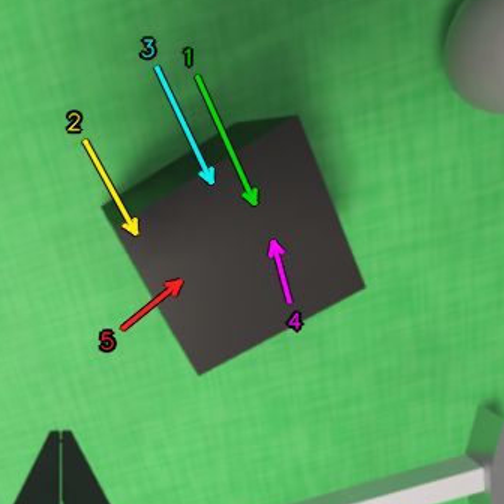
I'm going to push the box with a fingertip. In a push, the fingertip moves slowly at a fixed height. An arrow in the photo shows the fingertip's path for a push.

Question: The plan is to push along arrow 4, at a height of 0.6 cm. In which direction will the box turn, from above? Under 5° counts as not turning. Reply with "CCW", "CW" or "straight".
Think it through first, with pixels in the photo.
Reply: The push goes from [289, 301] to [273, 242].
In the photo, it goes mostly up.
The center of mass is at [218, 242]. Projected to the push's height, it's at [201, 232].
The push's line passes right of the center of mass.
Pushing up, right of the center of mass, turns it counterclockwise.
Answer: CCW
